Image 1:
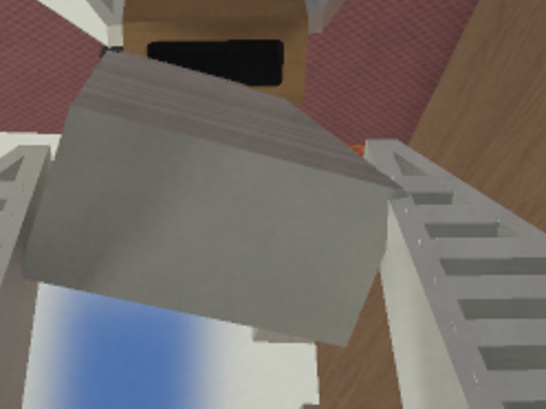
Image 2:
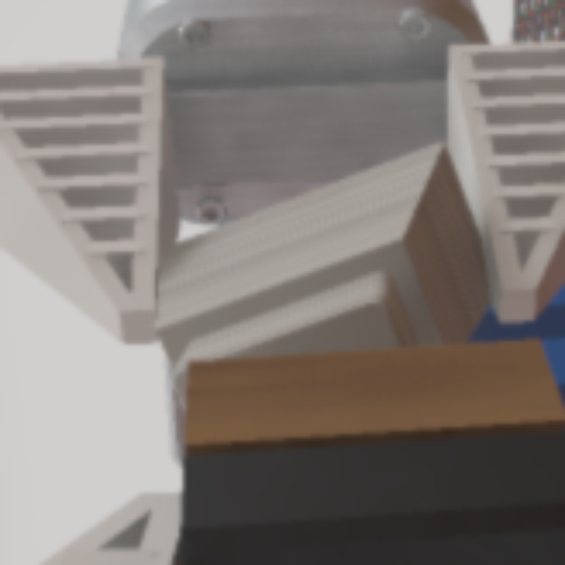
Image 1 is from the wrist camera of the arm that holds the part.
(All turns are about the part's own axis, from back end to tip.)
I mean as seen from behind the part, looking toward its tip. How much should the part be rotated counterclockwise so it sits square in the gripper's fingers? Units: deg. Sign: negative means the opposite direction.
+19
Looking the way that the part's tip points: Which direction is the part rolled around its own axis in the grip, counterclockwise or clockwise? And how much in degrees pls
clockwise, 19°
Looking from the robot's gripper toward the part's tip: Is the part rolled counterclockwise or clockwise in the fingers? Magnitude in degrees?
clockwise, 19°
